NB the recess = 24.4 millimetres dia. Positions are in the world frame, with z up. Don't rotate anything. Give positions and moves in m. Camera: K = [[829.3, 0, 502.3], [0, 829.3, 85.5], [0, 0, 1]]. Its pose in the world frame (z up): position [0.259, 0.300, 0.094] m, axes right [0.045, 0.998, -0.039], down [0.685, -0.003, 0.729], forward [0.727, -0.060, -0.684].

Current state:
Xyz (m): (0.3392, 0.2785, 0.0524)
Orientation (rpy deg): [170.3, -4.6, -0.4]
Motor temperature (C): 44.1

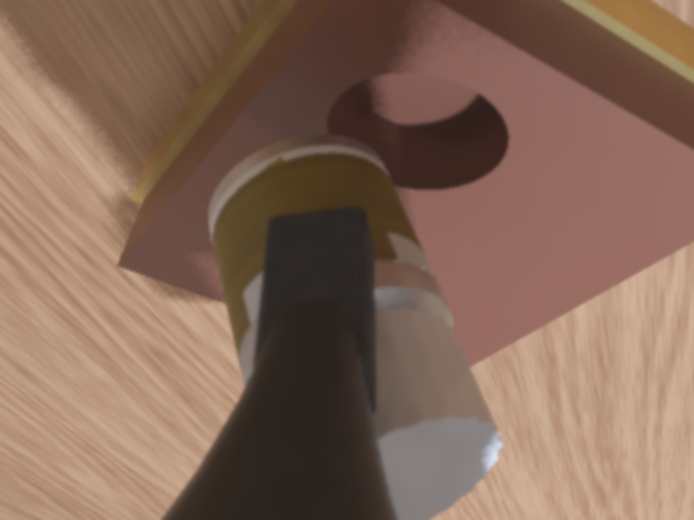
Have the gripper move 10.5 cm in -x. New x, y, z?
(0.2342, 0.2785, 0.0524)
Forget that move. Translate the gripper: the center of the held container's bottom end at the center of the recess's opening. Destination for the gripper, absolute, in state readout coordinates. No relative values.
(0.3421, 0.2918, 0.0412)
